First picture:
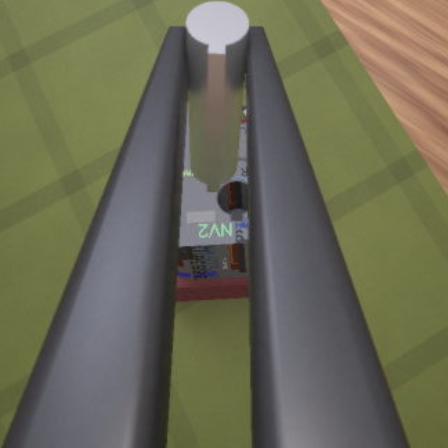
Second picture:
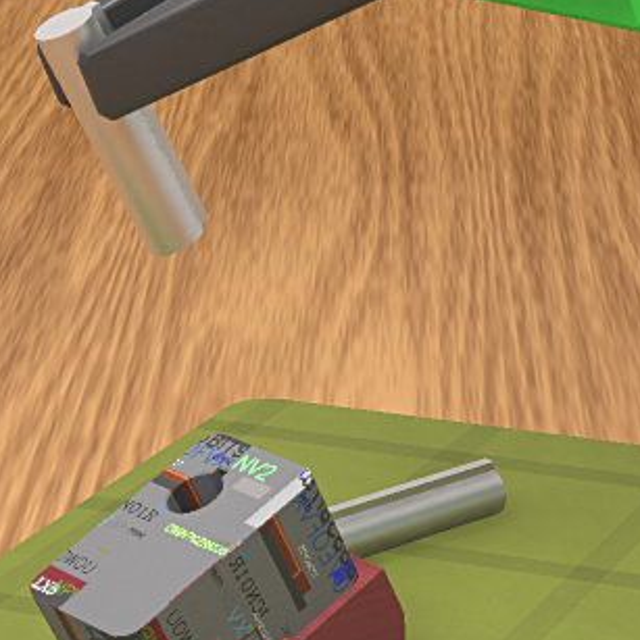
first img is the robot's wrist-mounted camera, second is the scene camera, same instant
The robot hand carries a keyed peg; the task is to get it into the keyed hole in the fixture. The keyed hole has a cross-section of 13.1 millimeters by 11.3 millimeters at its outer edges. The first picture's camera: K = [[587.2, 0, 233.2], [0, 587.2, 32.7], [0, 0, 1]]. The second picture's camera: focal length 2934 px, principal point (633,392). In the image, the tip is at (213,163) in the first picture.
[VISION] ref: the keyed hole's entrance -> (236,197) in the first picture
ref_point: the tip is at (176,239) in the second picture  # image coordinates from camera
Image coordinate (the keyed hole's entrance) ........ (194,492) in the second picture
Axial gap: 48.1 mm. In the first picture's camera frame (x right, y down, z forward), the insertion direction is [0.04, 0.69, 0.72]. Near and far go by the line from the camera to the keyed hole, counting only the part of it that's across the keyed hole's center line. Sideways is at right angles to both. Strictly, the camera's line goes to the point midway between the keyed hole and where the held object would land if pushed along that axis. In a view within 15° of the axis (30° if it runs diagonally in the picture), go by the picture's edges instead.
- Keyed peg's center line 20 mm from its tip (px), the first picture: (215,111)
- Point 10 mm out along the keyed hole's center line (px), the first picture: (234,180)
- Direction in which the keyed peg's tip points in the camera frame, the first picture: [-0.04, 0.69, 0.72]
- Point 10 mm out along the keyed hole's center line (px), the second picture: (173,451)
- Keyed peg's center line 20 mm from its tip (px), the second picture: (128,147)
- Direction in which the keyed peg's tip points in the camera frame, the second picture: [0.35, 0.79, 0.51]
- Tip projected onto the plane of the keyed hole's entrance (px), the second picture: (273,441)
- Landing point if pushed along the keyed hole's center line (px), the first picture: (225,253)
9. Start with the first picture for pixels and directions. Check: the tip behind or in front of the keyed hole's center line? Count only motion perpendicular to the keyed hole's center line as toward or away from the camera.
In front
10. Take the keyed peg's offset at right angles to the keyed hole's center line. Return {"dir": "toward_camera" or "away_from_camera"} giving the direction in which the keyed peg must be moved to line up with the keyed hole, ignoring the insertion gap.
{"dir": "away_from_camera"}
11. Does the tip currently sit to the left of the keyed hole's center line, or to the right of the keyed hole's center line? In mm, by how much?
Left, 4.9 mm
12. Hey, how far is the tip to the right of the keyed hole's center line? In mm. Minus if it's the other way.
-4.9
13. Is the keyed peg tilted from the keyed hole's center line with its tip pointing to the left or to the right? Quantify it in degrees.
Left, 5°
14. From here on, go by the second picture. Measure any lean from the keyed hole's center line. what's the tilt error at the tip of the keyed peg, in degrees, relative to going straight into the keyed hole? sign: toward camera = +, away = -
+4°
